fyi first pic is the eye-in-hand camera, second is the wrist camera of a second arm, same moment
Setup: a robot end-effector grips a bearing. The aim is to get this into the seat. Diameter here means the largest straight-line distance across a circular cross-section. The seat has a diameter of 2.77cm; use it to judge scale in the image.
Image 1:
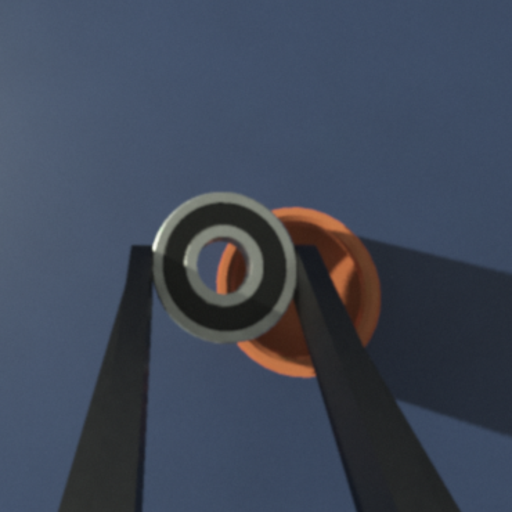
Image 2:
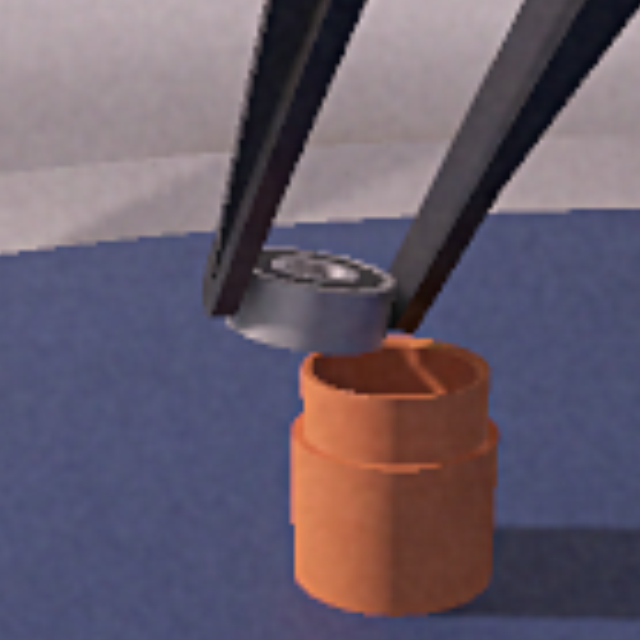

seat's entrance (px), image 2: (396, 366)
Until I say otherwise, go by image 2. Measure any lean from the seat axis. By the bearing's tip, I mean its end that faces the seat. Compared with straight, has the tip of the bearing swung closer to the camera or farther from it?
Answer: closer
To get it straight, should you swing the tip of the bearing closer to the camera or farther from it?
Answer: farther
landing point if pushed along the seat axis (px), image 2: (305, 367)
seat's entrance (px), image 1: (297, 287)
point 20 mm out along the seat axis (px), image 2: (398, 254)
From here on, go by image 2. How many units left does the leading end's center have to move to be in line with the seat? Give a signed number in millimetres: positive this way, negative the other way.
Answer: -15.5
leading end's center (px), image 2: (304, 328)
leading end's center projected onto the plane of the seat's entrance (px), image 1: (224, 269)
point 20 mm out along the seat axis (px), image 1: (298, 284)
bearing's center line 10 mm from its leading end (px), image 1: (224, 264)
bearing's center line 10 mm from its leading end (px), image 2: (314, 272)
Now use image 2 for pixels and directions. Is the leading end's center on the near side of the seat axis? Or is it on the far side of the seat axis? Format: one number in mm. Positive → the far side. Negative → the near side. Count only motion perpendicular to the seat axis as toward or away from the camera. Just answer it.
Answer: -0.5
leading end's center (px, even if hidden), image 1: (220, 267)
